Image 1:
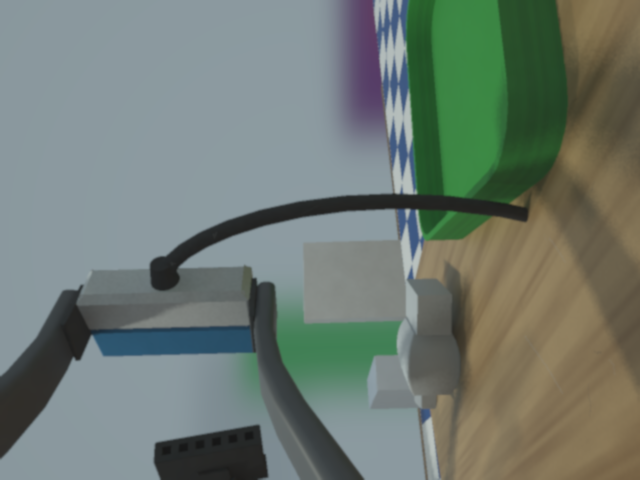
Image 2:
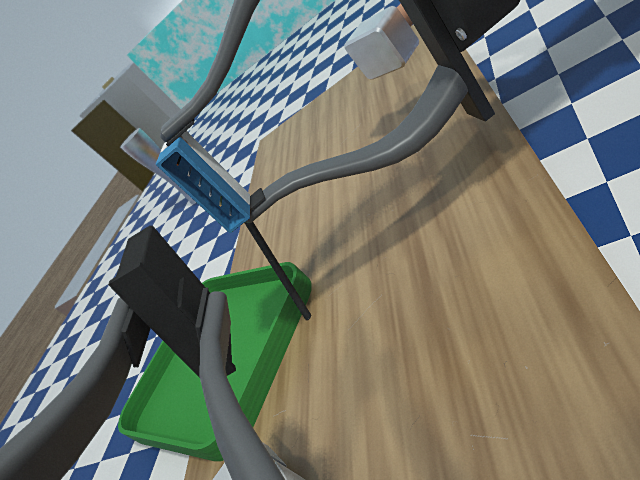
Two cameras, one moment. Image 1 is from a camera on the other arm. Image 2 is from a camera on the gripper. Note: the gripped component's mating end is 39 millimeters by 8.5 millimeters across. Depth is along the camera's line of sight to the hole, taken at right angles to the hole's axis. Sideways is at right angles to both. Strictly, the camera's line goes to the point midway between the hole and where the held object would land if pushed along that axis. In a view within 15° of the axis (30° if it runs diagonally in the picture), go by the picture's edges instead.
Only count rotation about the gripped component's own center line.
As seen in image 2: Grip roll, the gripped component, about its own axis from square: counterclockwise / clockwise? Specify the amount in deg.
counterclockwise, 27 degrees
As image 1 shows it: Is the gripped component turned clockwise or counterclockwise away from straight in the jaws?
clockwise
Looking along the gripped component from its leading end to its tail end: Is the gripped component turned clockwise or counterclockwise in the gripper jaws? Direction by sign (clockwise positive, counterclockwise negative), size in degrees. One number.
27
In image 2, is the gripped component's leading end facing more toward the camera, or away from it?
away
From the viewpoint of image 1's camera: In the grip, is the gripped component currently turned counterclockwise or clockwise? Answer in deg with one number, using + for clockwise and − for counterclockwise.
27
